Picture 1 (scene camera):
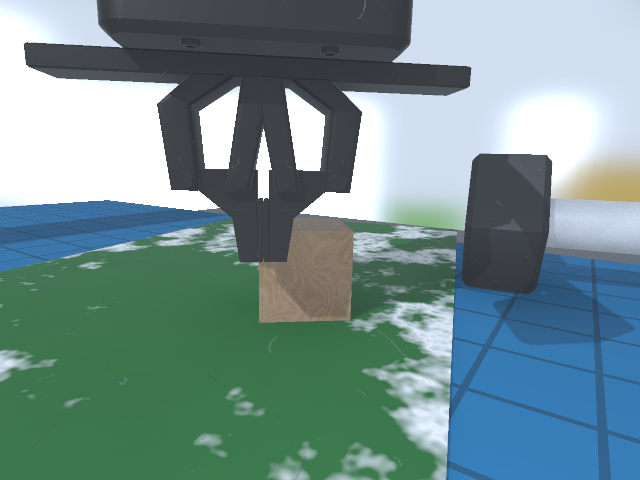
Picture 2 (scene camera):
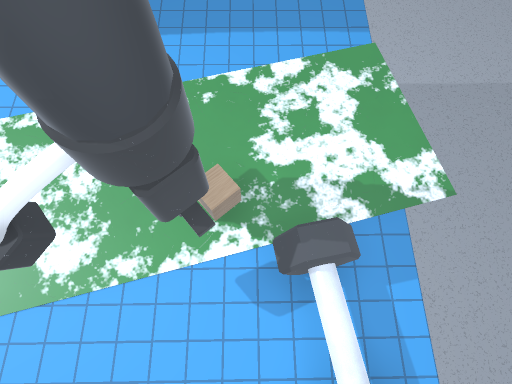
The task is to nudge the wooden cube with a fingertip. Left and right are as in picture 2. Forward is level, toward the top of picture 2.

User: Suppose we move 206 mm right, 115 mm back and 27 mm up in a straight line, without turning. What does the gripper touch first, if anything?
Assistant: The wooden cube
